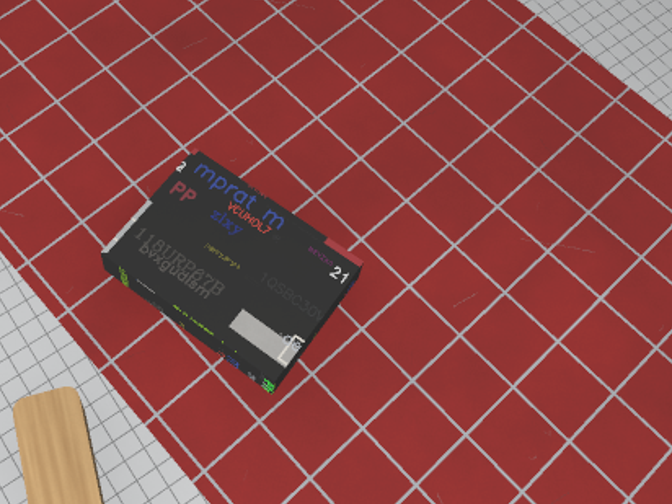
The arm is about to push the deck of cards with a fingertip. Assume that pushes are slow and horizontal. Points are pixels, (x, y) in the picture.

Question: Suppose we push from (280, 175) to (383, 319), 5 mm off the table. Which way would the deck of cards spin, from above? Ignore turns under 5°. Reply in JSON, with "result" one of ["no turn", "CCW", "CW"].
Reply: {"result": "CW"}
